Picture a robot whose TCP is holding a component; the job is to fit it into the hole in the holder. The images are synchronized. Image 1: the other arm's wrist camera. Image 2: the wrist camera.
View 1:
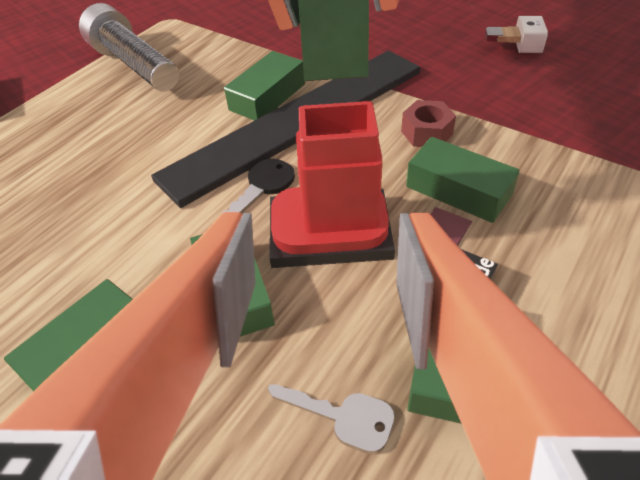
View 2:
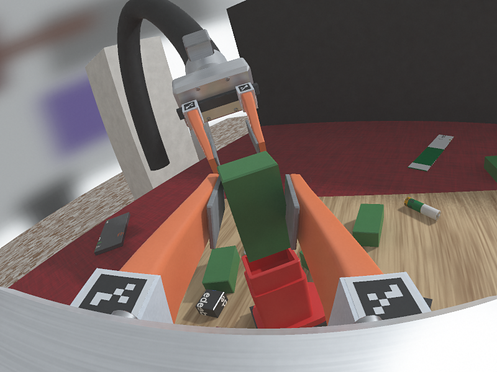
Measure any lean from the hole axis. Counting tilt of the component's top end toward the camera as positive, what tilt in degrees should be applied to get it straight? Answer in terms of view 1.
6.0°

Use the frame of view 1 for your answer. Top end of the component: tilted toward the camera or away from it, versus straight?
Away

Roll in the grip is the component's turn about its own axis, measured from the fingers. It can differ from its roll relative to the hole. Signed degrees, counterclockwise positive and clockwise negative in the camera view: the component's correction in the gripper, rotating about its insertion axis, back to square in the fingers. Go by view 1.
-16.1°

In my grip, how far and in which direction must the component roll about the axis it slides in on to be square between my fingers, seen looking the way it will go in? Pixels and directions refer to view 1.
16.1° clockwise

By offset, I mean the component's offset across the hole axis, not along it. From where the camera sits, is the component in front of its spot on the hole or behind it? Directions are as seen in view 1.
behind
